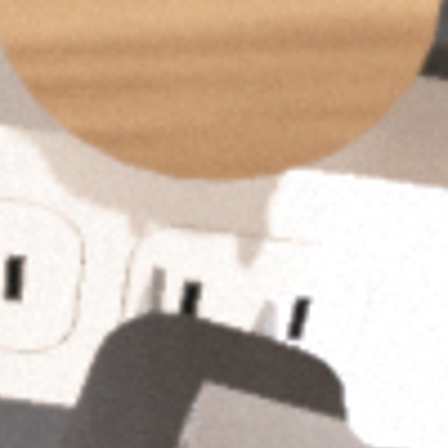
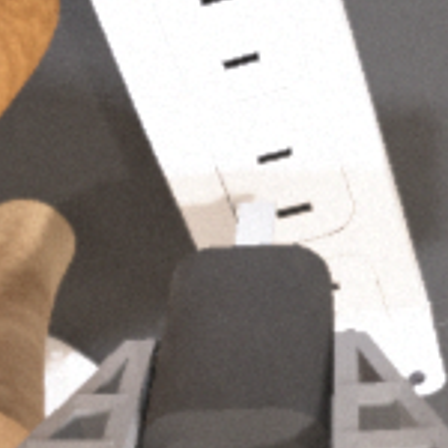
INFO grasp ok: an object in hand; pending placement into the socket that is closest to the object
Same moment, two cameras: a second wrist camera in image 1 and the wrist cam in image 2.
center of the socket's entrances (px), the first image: (244, 311)
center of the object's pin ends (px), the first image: (206, 303)
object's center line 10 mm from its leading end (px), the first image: (203, 361)
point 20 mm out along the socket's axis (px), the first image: (240, 435)
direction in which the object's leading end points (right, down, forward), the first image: [-0.08, -0.56, 0.83]
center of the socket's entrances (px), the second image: (284, 183)
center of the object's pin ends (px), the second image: (262, 232)
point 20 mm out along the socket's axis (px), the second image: (287, 246)
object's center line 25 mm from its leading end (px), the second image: (254, 321)
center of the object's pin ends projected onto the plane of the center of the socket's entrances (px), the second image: (262, 212)
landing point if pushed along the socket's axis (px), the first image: (208, 265)

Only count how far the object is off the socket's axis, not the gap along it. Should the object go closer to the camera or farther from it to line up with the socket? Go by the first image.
Farther

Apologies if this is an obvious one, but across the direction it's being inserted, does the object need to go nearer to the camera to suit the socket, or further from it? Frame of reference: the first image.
further

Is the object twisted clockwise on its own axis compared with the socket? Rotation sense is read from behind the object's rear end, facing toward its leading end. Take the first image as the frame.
yes

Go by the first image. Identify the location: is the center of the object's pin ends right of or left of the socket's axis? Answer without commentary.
left
